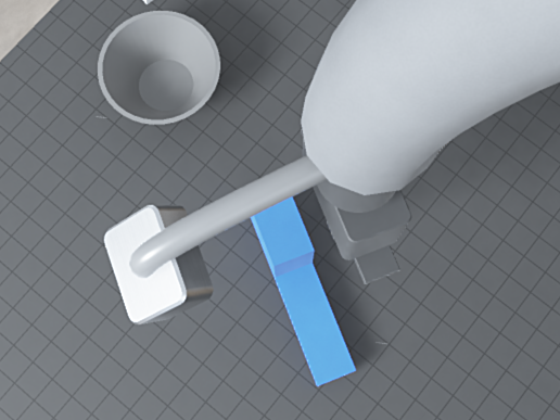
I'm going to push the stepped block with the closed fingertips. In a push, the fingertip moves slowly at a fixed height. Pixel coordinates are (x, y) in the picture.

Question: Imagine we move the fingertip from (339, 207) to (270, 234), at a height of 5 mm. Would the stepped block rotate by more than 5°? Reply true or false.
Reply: true
